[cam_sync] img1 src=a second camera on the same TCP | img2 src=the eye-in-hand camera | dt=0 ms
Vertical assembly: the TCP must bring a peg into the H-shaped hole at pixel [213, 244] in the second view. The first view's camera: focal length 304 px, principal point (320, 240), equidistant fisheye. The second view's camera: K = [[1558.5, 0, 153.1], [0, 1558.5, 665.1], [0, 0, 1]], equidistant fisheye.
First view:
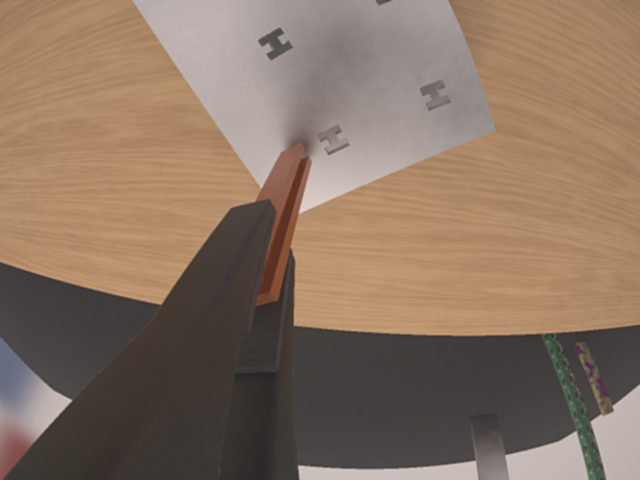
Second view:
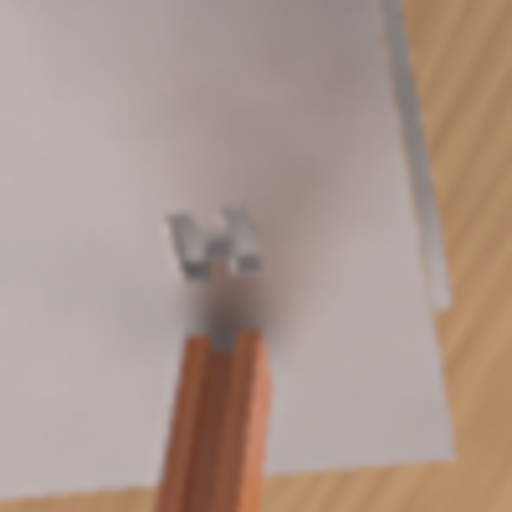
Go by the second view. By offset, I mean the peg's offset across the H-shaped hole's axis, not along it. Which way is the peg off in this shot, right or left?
It's off to the right.

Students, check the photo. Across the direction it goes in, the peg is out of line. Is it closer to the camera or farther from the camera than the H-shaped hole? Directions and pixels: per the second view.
Farther

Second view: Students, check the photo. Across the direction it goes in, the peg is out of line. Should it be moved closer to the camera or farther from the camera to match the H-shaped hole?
Closer

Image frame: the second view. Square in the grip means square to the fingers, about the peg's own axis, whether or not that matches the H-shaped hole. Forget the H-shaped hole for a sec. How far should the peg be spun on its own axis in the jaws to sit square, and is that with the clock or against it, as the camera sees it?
13 degrees with the clock

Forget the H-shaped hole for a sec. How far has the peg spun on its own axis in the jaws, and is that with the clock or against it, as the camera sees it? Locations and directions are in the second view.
13 degrees against the clock
